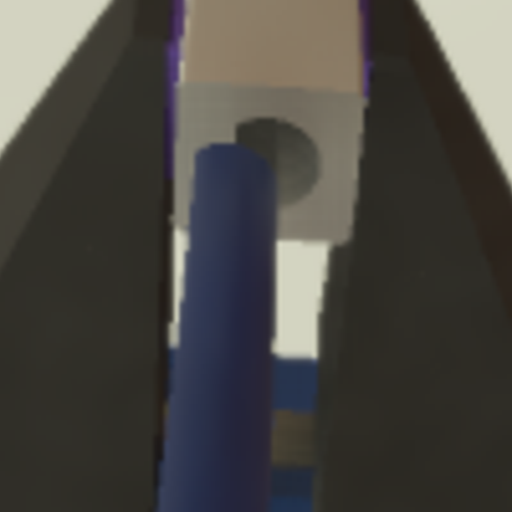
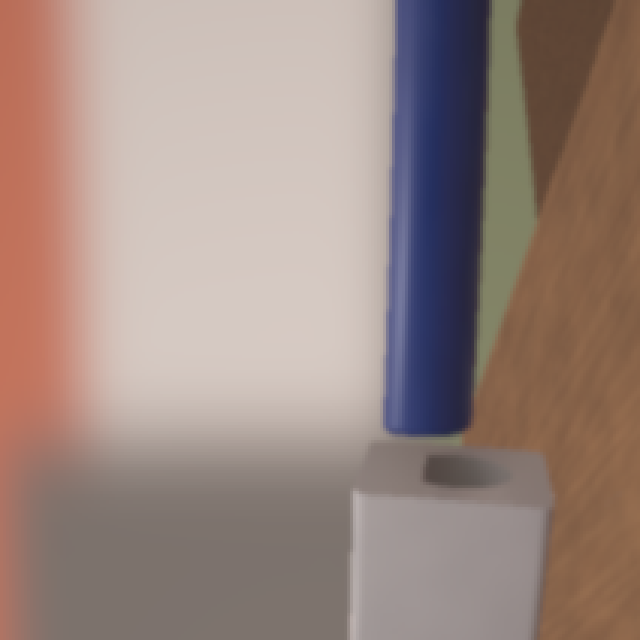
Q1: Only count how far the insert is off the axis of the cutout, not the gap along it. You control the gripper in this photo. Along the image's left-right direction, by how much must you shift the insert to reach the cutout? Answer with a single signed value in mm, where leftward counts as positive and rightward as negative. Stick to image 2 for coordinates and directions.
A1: -2.8 mm
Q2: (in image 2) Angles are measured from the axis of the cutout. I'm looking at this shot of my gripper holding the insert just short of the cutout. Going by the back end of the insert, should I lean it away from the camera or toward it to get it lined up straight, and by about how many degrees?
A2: Toward the camera, 4°
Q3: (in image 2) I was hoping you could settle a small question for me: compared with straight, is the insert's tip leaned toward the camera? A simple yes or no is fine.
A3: Yes
